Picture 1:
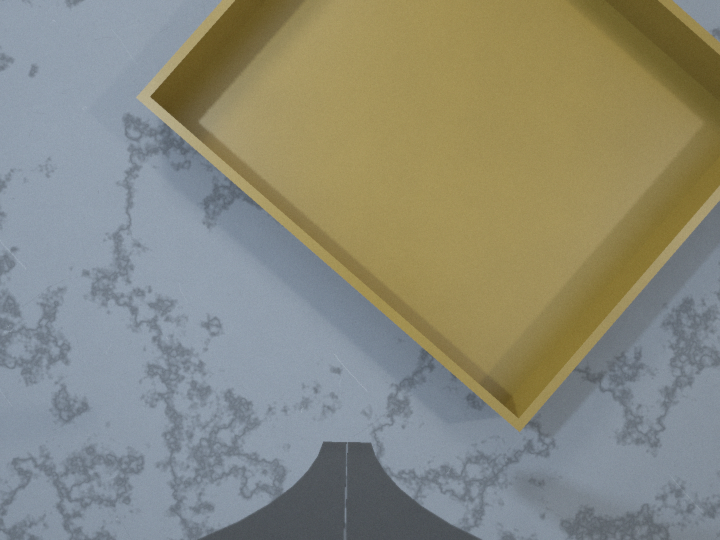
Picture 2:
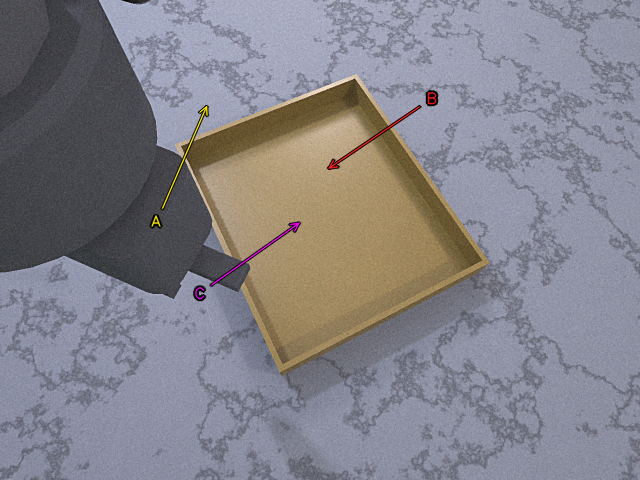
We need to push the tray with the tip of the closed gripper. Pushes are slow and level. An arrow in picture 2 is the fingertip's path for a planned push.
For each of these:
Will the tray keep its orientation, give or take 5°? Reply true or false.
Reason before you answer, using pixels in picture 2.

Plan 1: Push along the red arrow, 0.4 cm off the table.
Center of mass: (323, 210)
Path: (419, 106) to (329, 168)
Looking along the push, its line passes 3.1 cm right of the center of mass.
Pushing on the right turns it counterclockwise.
Answer: false
